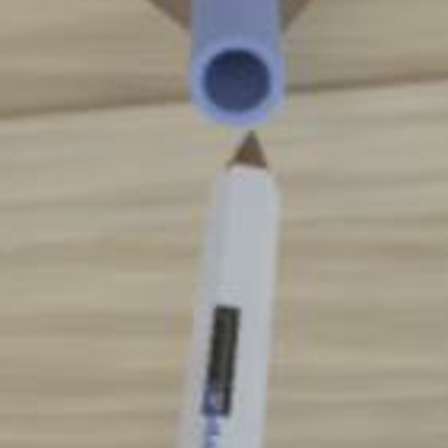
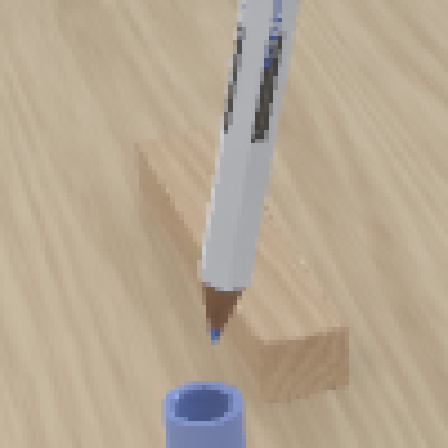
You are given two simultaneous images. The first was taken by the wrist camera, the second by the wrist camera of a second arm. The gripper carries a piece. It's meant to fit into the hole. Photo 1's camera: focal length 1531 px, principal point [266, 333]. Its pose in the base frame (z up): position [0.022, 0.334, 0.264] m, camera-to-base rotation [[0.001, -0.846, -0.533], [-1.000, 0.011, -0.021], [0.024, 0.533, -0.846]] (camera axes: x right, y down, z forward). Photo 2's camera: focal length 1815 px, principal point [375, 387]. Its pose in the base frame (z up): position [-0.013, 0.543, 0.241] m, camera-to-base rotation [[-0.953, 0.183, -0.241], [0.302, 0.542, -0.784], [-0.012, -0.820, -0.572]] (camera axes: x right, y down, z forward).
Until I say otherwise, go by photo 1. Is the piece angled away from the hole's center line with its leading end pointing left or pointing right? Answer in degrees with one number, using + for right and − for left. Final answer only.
4
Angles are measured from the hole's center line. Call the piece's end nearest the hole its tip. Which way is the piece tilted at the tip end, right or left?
Right
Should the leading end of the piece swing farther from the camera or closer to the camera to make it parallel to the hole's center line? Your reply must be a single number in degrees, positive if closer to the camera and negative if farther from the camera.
-11
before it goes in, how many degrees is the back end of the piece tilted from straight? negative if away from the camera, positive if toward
-11°
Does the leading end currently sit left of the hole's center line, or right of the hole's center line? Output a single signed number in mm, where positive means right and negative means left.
1.7
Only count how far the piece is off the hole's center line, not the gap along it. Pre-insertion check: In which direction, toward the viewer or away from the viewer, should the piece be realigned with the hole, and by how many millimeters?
Toward the viewer, 2.6 mm
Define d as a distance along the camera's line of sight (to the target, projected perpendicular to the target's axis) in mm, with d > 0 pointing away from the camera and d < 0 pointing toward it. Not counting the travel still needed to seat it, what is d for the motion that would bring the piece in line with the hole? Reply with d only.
-2.6
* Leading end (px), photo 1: [251, 132]
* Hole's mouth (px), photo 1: [236, 82]
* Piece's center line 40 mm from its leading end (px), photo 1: [227, 371]
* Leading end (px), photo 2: [213, 341]
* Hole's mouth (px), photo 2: [202, 402]
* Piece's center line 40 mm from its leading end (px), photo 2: [255, 89]
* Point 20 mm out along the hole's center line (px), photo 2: [193, 283]
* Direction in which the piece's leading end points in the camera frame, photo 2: [-0.19, 0.80, 0.57]
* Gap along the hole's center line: 9.0 mm
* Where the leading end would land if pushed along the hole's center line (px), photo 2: [217, 393]
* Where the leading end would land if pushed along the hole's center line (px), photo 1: [250, 101]
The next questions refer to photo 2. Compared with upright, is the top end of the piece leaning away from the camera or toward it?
toward
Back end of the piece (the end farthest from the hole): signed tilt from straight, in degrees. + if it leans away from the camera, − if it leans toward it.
-2°
